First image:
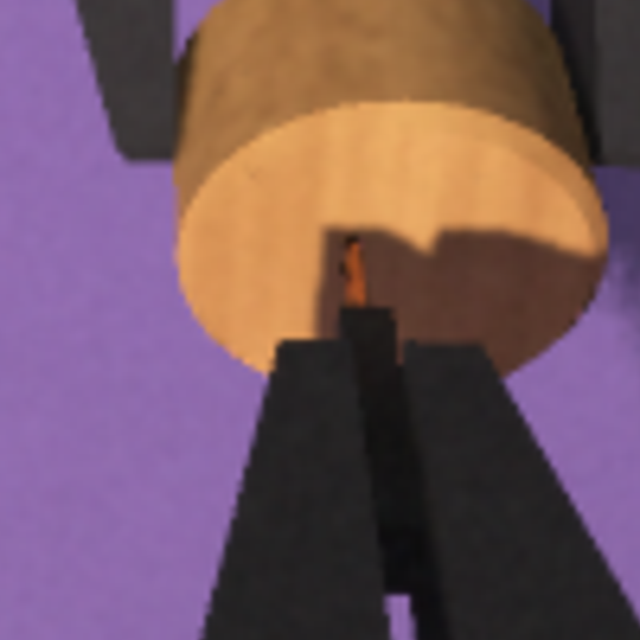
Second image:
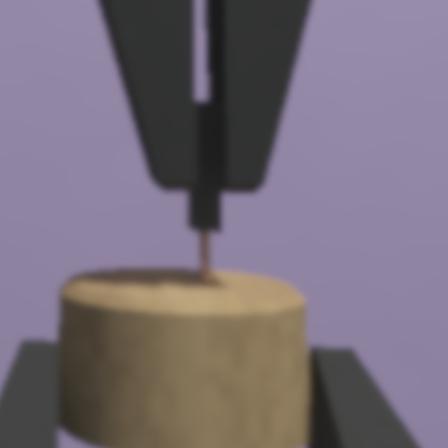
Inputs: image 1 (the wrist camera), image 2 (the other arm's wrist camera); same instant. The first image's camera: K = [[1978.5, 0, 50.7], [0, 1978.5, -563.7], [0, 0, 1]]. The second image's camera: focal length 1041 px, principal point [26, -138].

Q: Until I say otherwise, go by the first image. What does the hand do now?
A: It's lined up and straight, so push it straight in.
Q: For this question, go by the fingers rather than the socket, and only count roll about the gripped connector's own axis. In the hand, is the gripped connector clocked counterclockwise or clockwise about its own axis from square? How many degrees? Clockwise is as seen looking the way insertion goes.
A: Can't tell exactly from this view: probably between 31° clockwise and 10° counterclockwise. A closer look or another angle would help.
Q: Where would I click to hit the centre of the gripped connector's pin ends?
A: [353, 262]
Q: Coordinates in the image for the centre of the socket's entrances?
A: [352, 255]
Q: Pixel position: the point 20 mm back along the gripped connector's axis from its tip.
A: [388, 542]
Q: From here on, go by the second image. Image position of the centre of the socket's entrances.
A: [205, 284]
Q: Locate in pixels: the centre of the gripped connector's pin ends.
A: [205, 279]
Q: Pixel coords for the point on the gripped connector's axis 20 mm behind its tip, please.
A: [202, 111]
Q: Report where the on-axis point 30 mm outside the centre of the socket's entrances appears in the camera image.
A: [200, 36]
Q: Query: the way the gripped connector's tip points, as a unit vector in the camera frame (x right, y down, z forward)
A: [-0.02, 0.97, -0.25]
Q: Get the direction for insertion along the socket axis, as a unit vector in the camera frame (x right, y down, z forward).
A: [-0.02, 0.97, -0.25]
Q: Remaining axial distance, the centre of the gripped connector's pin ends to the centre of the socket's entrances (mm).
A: 1 mm
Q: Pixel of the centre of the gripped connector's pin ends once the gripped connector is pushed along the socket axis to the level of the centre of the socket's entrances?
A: [205, 284]
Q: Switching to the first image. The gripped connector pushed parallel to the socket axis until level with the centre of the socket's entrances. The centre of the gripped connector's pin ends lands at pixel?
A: [352, 255]
